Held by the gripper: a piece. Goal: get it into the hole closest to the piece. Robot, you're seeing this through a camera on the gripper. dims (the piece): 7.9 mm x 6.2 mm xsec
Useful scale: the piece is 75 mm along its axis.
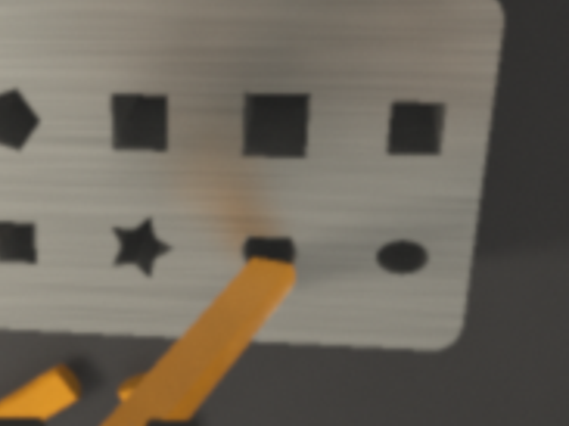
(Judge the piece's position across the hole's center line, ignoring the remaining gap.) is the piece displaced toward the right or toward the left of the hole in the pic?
toward the right

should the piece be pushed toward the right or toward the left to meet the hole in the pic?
toward the left

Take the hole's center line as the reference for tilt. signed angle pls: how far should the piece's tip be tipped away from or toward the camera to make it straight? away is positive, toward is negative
+3°

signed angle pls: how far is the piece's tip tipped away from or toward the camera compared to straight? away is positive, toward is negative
-3°

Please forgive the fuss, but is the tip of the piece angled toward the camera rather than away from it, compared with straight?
Yes

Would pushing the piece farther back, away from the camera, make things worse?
Yes

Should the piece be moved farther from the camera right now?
No

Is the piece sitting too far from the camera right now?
Yes

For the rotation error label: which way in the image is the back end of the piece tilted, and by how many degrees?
Left, 15°
